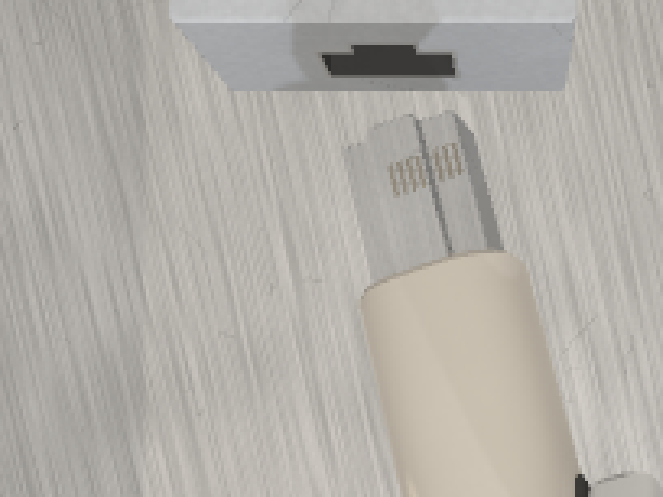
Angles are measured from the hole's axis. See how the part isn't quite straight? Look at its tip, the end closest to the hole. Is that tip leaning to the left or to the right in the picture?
Left
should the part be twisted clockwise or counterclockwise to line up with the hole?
clockwise
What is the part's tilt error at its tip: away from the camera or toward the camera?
The tip is off by 11° away from the camera.
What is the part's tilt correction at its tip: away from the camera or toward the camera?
The tip needs 11° toward the camera.
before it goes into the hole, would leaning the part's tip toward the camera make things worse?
no
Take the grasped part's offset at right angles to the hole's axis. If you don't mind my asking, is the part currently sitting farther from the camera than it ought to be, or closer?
farther
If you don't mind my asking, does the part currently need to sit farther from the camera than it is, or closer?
closer
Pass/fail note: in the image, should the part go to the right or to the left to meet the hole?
To the left
